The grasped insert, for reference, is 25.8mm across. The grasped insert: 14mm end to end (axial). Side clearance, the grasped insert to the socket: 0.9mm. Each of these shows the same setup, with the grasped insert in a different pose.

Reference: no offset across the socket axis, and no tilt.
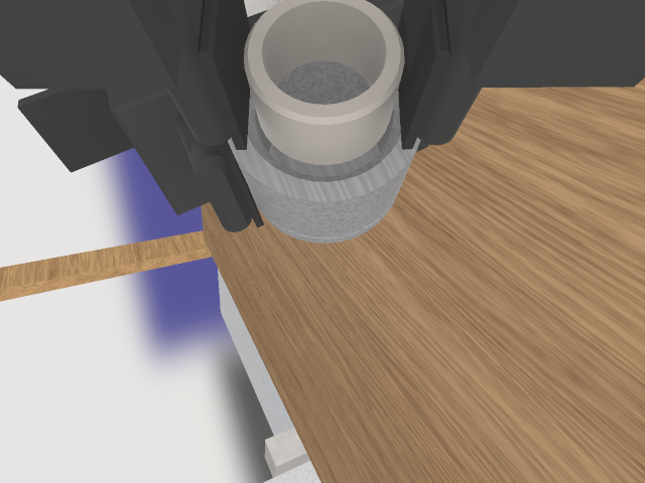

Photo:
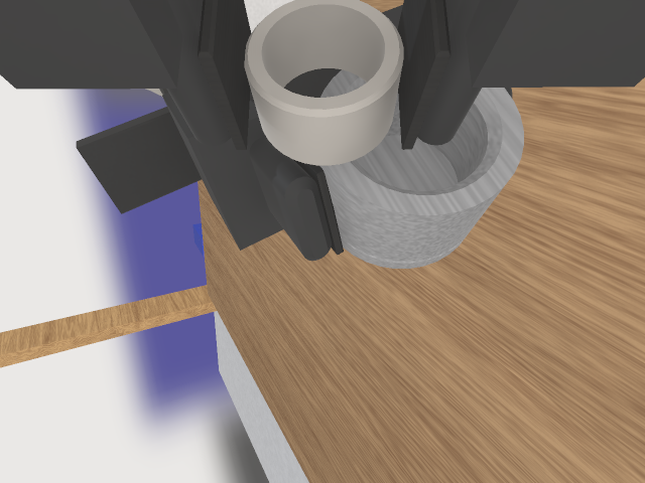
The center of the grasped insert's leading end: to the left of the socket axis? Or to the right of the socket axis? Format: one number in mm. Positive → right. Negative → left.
-17.7

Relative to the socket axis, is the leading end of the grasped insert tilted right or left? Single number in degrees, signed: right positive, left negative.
+2

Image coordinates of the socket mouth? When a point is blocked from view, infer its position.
[418, 122]

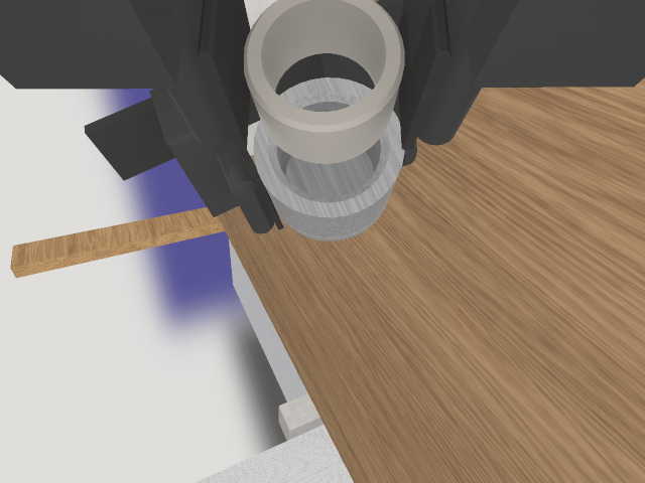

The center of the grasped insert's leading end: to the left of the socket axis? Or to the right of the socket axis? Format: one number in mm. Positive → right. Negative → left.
-0.3

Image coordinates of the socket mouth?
[328, 144]

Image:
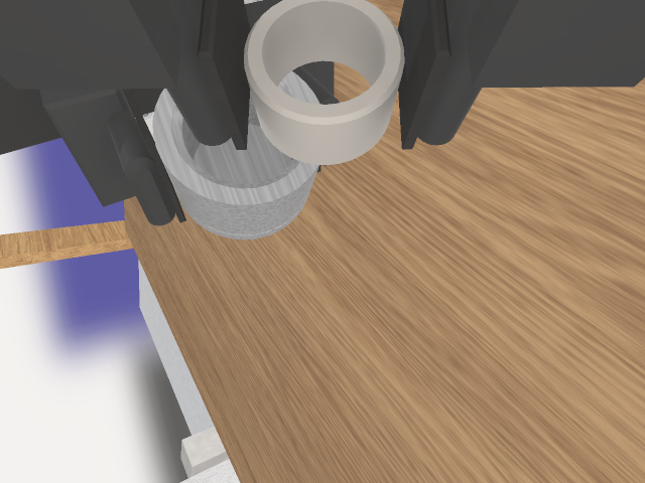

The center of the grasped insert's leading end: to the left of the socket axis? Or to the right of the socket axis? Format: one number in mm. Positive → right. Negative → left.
+16.2

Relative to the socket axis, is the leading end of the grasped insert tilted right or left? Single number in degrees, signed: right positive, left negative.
+10

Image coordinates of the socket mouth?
[242, 125]

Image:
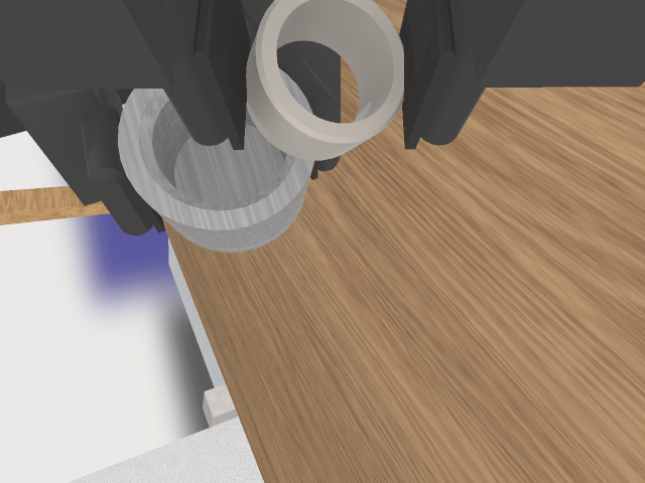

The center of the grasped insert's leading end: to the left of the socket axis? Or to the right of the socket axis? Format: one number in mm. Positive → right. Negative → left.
+17.9

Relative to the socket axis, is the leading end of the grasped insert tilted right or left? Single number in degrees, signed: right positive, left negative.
-11

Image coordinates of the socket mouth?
[220, 135]
